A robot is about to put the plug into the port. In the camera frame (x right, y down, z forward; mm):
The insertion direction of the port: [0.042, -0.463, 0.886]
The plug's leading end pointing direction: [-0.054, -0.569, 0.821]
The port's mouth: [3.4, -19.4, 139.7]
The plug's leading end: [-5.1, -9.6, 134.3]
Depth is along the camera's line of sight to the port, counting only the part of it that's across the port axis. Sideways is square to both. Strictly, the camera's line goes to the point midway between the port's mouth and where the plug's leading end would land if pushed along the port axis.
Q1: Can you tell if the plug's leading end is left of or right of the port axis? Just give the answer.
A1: left
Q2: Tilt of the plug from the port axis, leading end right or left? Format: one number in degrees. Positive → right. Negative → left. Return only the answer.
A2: -6
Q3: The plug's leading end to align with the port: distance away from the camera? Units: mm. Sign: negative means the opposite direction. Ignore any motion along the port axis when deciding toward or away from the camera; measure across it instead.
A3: -7
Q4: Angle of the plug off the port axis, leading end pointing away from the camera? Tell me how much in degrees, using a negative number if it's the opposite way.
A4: -6
